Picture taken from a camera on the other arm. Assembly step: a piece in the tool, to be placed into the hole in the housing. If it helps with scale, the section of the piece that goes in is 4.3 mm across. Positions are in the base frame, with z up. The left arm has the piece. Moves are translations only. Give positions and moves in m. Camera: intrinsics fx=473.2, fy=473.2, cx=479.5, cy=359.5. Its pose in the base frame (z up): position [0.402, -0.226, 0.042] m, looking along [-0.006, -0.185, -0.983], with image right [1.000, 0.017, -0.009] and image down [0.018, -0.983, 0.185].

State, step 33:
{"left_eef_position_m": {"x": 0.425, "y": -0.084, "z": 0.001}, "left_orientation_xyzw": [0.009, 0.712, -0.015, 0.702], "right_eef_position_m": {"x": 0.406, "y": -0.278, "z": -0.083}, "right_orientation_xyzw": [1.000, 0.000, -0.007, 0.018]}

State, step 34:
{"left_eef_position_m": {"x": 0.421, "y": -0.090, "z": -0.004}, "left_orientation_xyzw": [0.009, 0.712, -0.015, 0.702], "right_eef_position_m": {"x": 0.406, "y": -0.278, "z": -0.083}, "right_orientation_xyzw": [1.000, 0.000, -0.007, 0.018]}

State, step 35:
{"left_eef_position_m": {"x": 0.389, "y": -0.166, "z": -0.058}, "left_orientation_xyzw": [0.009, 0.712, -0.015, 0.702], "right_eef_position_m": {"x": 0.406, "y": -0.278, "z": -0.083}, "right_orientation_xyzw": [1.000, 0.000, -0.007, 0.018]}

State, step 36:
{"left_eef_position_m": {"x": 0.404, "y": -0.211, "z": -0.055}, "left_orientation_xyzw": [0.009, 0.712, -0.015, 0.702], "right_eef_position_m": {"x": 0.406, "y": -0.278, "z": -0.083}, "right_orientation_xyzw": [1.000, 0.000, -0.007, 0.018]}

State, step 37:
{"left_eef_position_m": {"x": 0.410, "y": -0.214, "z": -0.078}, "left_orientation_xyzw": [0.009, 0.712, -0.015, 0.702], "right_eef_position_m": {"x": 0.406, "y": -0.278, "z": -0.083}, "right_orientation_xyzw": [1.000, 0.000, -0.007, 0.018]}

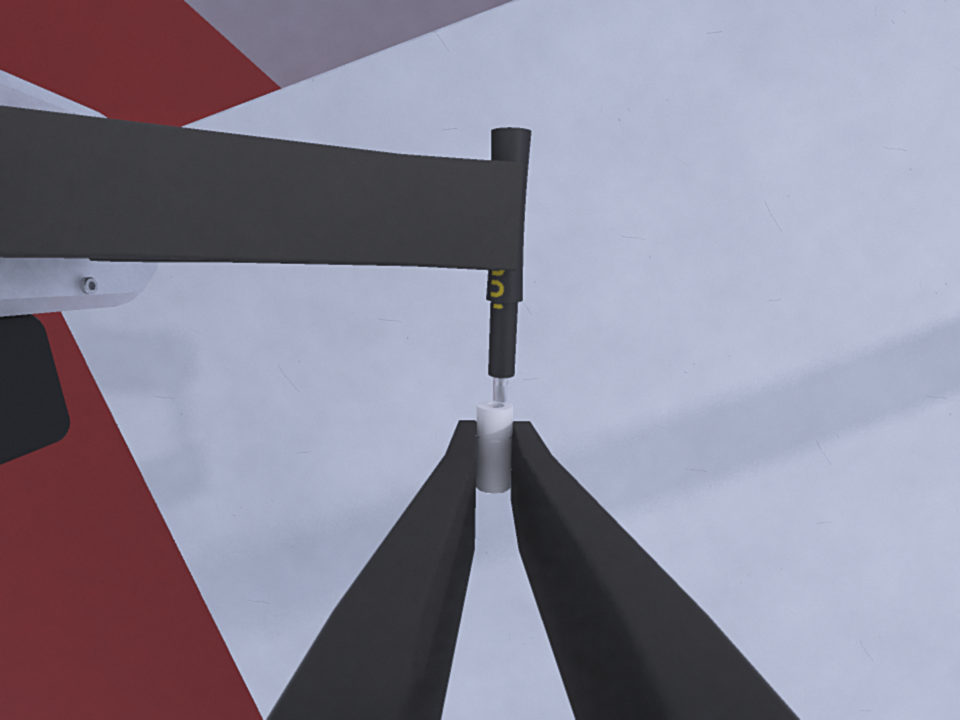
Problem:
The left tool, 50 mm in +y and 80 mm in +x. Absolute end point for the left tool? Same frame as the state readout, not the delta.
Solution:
{"x": 0.490, "y": -0.164, "z": -0.078}
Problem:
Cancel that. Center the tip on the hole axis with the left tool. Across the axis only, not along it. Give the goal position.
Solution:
{"x": 0.409, "y": -0.214, "z": -0.080}
